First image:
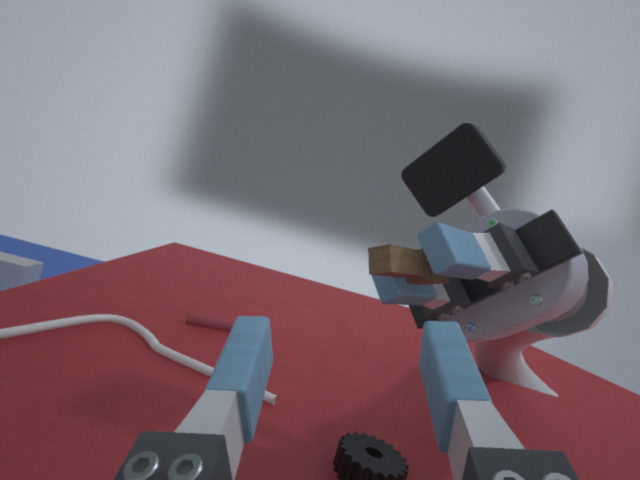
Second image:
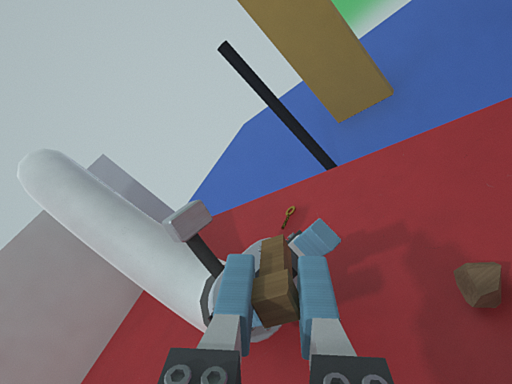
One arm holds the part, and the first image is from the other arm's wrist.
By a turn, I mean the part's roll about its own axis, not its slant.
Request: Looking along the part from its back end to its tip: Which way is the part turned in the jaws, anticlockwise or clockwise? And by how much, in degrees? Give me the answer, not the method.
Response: anticlockwise, 22 degrees

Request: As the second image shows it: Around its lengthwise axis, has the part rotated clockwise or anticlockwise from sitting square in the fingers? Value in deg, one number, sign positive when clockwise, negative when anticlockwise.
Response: -22

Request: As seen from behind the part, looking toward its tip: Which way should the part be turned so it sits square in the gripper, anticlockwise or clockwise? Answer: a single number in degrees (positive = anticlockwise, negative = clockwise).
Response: -22

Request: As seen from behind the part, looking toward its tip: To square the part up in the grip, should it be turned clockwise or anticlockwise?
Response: clockwise
